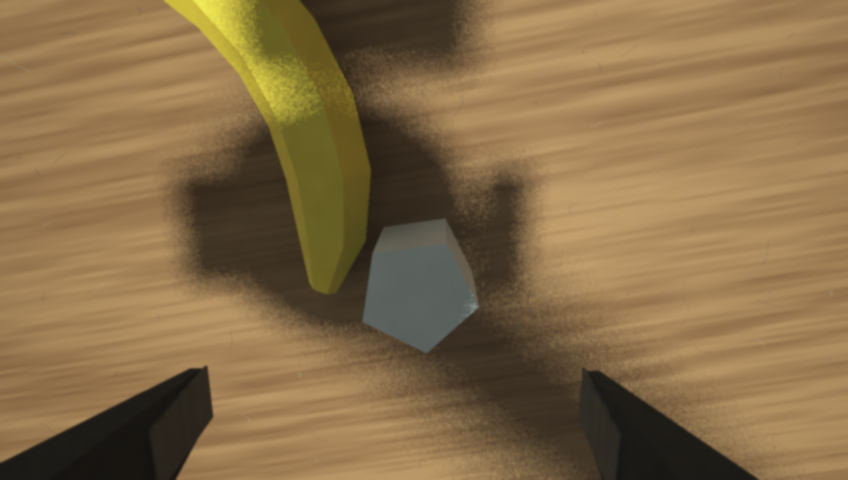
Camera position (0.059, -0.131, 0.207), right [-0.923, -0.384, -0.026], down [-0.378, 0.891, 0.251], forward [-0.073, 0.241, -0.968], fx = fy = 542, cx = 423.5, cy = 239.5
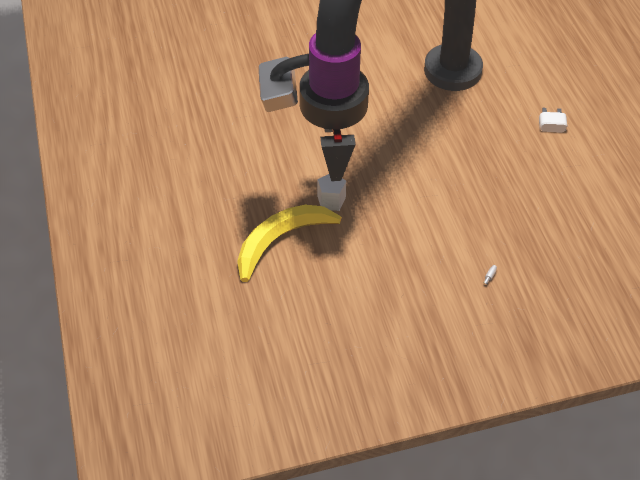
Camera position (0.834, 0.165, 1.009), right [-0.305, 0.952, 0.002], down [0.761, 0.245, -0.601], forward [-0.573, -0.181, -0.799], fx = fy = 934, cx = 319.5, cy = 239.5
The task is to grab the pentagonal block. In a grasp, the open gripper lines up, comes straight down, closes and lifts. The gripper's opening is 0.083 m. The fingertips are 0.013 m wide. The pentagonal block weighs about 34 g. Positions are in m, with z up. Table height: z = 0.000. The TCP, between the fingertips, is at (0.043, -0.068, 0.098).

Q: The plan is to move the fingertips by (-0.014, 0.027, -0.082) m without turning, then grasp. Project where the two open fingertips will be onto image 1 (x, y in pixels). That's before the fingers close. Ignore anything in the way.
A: (312, 350) and (528, 352)

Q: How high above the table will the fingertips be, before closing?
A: 0.016 m

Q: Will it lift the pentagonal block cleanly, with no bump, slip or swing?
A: No
